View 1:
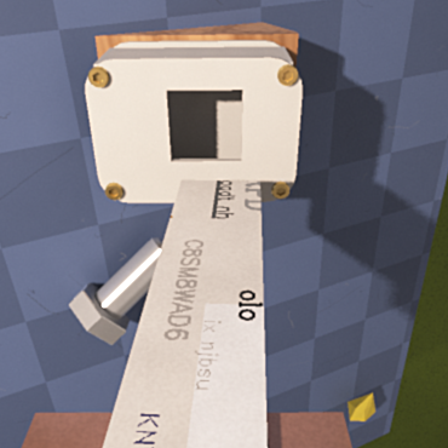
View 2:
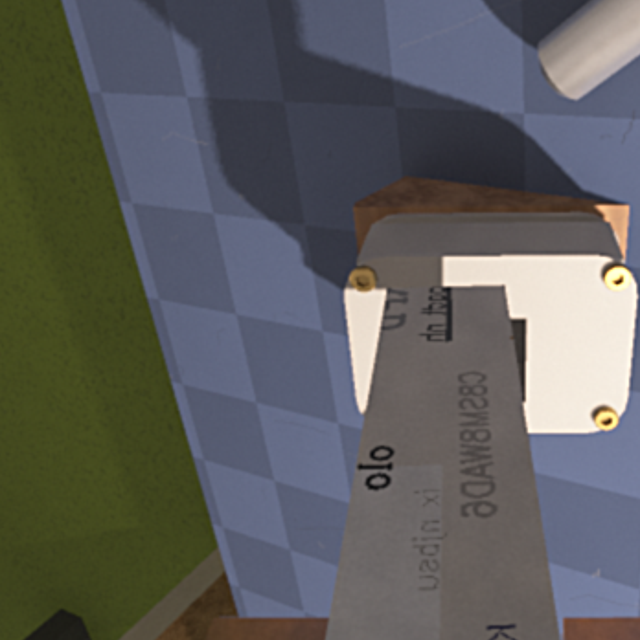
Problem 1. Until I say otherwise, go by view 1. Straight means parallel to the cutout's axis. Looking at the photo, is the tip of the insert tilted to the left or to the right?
To the right.
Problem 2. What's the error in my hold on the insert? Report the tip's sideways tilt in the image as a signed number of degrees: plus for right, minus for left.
3°
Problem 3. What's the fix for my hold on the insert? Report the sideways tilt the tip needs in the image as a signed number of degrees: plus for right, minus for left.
-3°
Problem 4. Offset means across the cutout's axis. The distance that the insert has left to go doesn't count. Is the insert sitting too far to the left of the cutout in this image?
No
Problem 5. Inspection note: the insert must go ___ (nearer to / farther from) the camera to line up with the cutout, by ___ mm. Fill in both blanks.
Nearer to, 21 mm
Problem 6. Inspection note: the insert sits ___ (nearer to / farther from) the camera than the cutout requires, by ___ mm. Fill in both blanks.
Farther from, 21 mm
